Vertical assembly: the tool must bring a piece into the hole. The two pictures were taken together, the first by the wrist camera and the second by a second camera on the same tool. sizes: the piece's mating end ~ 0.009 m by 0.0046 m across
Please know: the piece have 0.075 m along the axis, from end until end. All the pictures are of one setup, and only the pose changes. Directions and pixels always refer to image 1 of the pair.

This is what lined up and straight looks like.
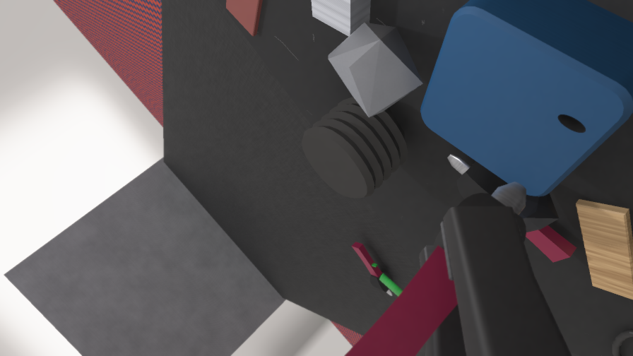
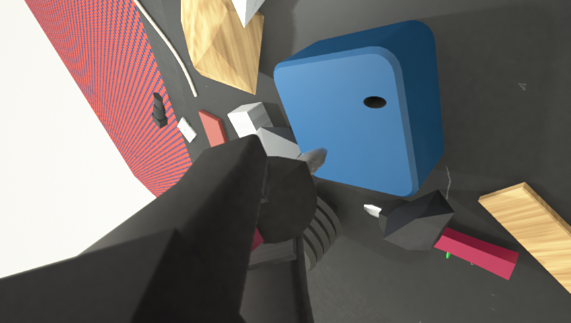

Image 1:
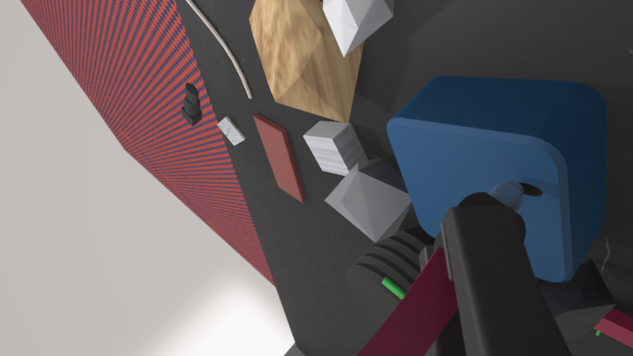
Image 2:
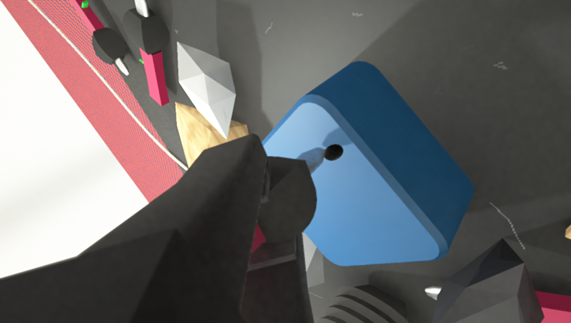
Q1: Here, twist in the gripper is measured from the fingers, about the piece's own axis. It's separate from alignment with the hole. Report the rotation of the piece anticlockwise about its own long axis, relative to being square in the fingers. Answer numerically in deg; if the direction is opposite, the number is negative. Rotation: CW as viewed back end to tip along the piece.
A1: 0
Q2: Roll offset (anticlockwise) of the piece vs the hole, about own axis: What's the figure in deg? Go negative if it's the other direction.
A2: -32
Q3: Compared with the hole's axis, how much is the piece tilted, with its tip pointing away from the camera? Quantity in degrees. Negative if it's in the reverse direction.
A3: -1
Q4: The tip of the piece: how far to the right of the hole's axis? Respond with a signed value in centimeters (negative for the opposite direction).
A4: -0.31

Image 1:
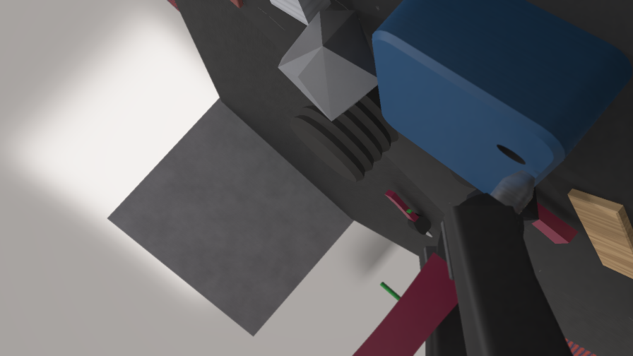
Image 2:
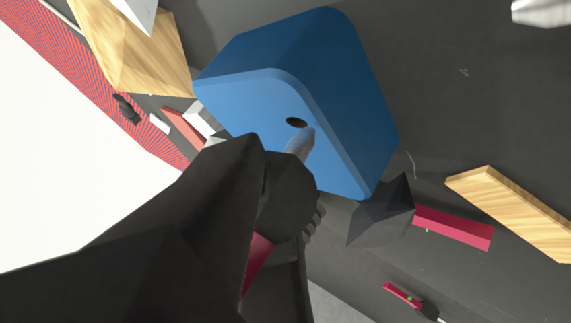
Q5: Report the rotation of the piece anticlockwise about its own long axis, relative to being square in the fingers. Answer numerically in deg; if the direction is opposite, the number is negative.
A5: 0
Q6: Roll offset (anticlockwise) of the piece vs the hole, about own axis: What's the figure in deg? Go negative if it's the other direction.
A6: 0
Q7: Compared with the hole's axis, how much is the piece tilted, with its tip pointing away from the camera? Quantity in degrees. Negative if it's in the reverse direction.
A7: -4
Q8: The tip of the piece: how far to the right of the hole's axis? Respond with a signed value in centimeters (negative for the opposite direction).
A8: 0.69

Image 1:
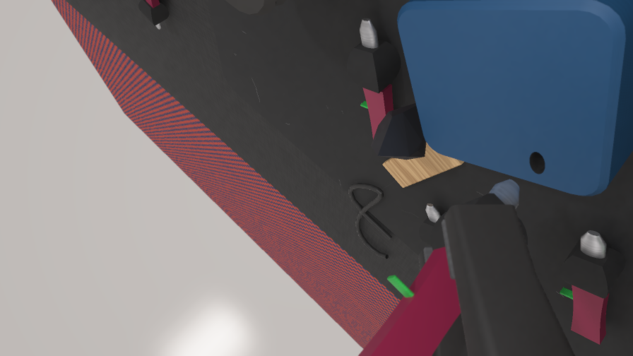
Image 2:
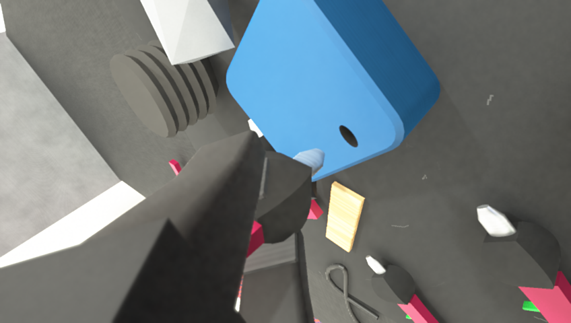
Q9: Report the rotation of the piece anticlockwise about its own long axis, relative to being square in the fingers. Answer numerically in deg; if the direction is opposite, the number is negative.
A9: -20
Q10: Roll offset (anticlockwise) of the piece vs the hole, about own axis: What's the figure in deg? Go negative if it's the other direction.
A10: 42
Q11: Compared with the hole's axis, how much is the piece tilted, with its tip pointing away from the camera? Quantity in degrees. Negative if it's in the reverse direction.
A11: 3
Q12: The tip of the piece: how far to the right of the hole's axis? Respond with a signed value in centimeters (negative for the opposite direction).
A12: -0.13

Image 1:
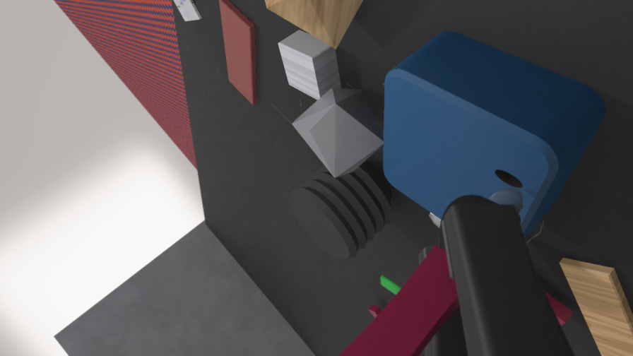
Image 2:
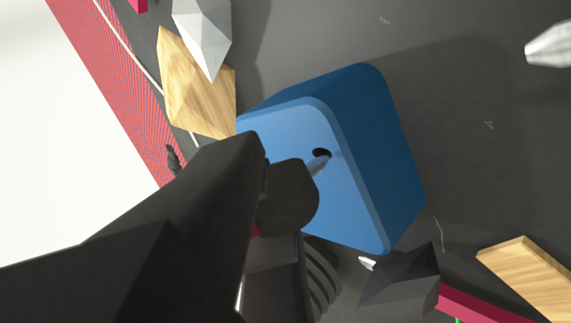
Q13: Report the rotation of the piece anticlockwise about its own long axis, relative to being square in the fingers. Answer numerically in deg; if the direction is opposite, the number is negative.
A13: 18
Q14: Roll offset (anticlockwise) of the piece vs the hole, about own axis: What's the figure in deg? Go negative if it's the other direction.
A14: 8
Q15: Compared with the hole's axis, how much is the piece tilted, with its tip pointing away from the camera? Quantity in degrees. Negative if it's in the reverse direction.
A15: 6
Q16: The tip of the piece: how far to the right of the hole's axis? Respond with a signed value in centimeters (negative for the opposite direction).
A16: 0.40

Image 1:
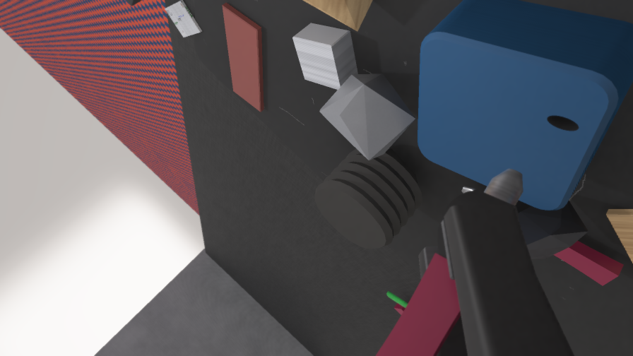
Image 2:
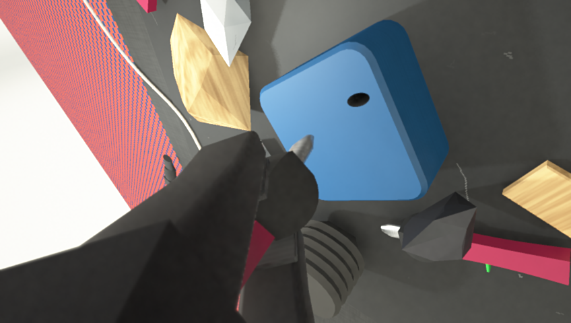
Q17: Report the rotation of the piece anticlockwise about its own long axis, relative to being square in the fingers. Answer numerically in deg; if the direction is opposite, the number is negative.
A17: 15
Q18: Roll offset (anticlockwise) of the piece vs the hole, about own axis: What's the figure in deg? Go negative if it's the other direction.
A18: 1
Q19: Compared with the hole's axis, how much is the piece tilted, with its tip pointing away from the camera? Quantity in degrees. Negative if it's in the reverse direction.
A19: -13
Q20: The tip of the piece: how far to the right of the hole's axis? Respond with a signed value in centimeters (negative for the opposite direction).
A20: -0.35
